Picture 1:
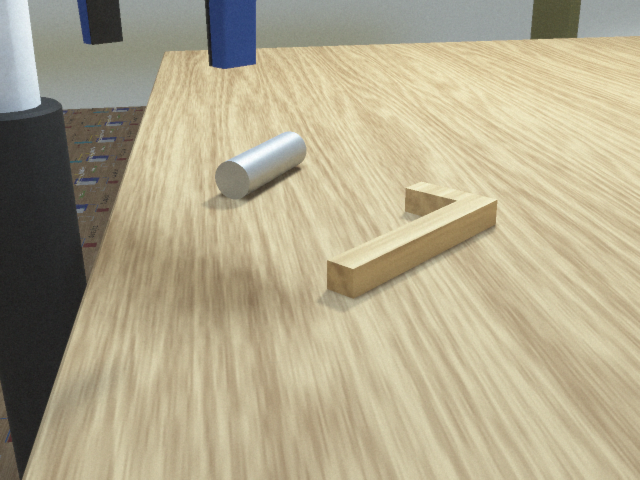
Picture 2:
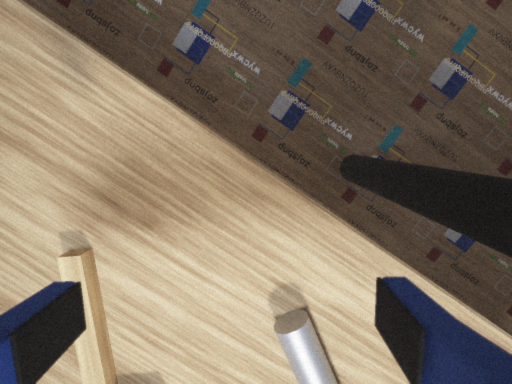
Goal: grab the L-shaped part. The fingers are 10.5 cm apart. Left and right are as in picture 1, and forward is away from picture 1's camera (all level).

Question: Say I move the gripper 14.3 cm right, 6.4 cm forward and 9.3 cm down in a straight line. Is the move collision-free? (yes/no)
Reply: no
